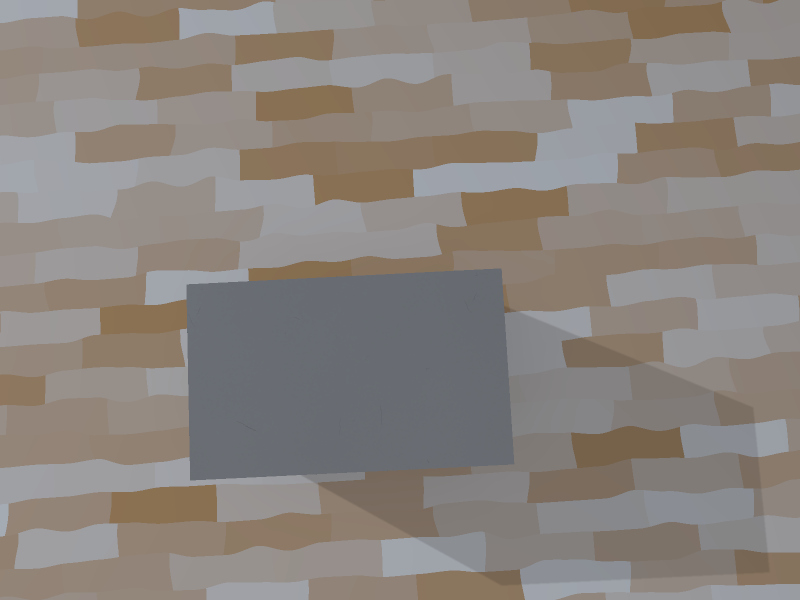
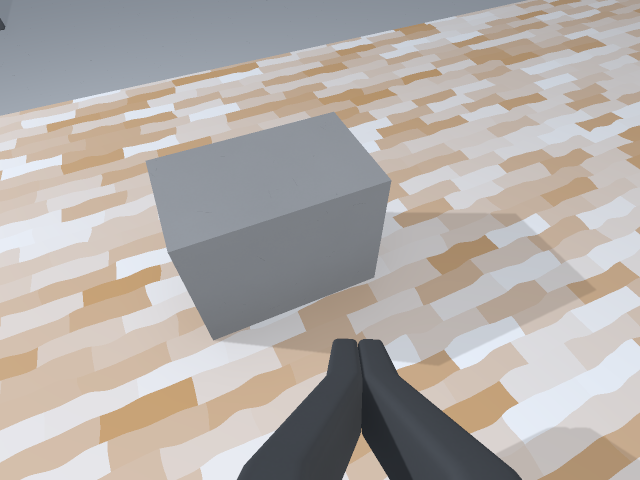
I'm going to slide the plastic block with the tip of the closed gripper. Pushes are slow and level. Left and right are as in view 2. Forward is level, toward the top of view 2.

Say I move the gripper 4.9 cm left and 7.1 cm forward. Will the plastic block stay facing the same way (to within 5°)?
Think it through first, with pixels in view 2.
The push goes from (357, 368) to (239, 215).
In view 2, it goes mostly up.
The center of mass is at (273, 226). Projected to the push's height, it's at (270, 204).
The push's line passes left of the center of mass.
Pushing up, left of the center of mass, turns it clockwise.
Answer: No.
